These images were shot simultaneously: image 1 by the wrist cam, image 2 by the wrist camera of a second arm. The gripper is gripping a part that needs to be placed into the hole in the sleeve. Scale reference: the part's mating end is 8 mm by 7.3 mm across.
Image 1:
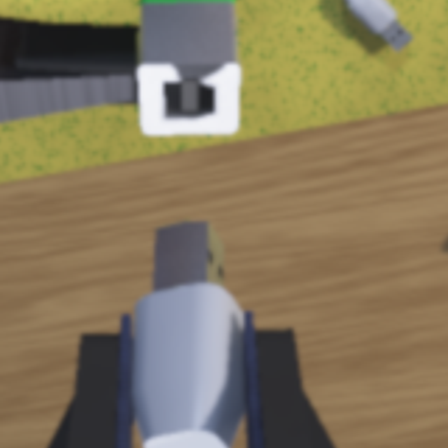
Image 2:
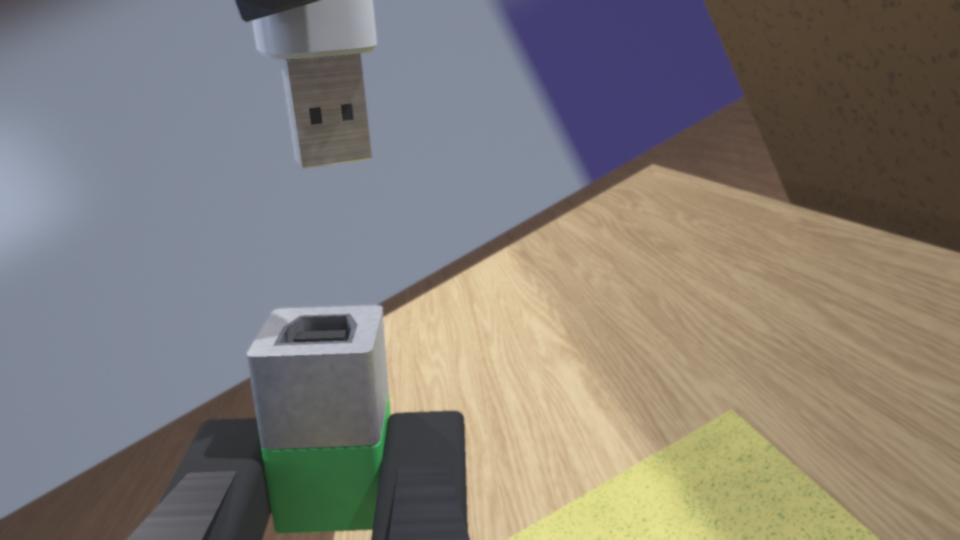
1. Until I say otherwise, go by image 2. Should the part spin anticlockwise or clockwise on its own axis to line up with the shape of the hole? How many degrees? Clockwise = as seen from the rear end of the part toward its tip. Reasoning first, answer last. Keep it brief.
Across its tip, its midline runs from (296, 163) to (363, 153)
Matched to the hole, that would run from (296, 160) to (364, 156)
So it's rolled about 22° anticlockwise
=> 22 degrees clockwise
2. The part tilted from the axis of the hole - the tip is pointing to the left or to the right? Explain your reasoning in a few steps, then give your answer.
Tip at (330, 158)
10 mm back along its center line: (319, 70)
If it were straight, that would be at (322, 70)
The difference has a component of 3.0 px to the left
At about 9.06 px/mm, that's 3.0 / 9.06 = 0.3 mm
Its rear end leans asin(0.3 / 10) = 2° that way, so its tip points to the right
=> right
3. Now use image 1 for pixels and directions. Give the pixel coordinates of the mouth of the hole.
(189, 100)
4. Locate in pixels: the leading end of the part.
(191, 237)
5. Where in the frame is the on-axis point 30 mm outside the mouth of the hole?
(193, 269)
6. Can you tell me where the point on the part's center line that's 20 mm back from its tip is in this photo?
(188, 363)
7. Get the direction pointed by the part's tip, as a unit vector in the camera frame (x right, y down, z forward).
[0.00, -0.75, 0.66]
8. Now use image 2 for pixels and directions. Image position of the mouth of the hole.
(319, 328)
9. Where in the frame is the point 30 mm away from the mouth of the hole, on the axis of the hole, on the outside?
(292, 90)
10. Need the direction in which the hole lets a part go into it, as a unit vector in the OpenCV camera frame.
[0.02, 0.94, 0.35]
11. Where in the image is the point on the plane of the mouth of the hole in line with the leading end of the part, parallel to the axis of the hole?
(347, 328)
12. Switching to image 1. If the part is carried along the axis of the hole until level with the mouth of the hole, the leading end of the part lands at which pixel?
(188, 116)
